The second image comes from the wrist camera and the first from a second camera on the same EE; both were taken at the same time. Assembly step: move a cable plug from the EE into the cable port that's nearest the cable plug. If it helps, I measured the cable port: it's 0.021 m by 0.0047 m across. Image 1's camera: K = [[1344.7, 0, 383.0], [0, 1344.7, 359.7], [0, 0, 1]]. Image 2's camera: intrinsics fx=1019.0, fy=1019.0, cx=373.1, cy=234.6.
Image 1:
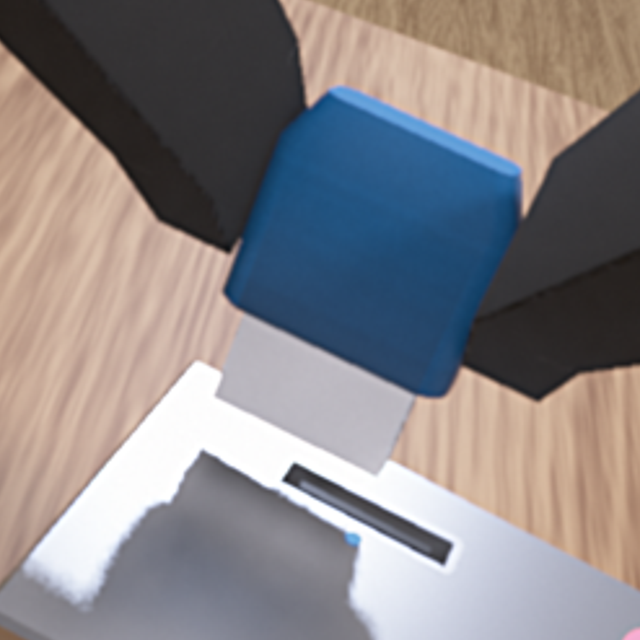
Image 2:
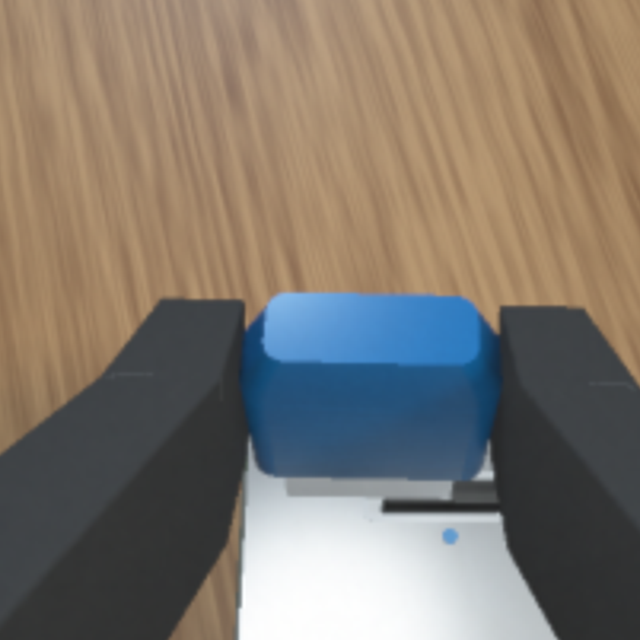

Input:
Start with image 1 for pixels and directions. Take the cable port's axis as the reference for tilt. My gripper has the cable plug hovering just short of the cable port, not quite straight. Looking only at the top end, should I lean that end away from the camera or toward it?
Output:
Toward the camera.

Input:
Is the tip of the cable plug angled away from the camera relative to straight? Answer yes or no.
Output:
no

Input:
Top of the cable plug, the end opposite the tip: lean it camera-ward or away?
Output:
Camera-ward

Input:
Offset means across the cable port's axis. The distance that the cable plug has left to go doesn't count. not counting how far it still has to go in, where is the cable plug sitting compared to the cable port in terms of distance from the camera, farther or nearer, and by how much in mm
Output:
farther, 1.7 mm

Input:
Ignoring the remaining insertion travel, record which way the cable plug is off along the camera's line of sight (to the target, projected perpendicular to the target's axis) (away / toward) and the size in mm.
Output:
Away, 1.7 mm

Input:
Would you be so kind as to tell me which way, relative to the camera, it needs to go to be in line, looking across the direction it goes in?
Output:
Toward the camera

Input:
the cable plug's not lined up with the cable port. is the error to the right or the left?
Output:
to the left

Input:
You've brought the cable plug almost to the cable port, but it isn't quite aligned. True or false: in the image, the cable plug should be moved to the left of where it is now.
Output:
False

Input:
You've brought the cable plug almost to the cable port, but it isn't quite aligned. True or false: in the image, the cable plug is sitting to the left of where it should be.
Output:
True
